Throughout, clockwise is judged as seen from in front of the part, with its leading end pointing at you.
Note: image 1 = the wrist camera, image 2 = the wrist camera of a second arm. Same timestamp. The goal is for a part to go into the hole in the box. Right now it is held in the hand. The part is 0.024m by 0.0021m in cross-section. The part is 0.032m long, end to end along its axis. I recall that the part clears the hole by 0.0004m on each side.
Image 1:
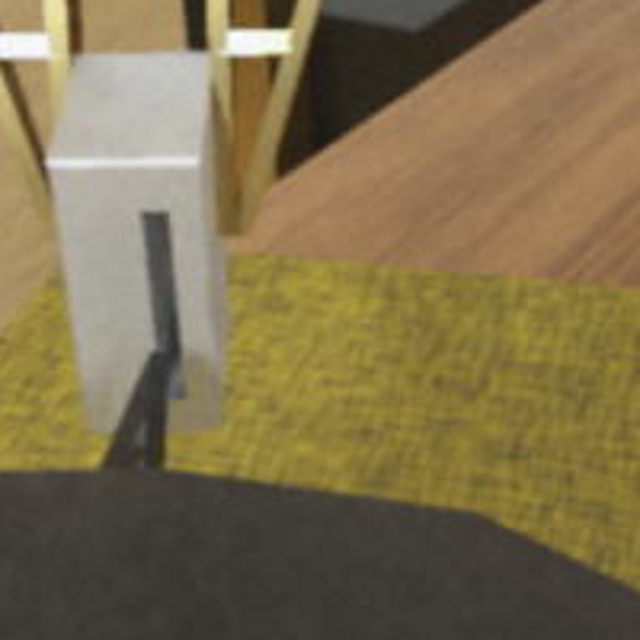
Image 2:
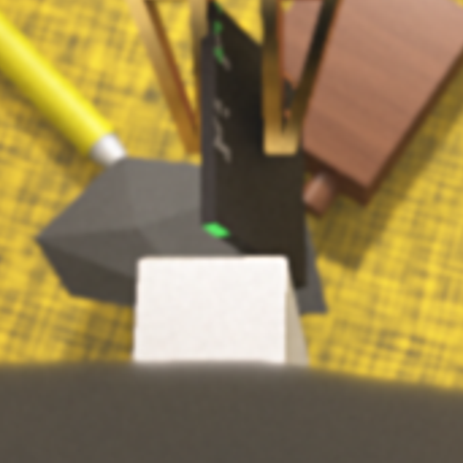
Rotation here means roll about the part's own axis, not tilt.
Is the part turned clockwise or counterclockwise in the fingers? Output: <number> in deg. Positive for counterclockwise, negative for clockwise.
23.6

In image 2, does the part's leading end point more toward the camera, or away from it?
toward
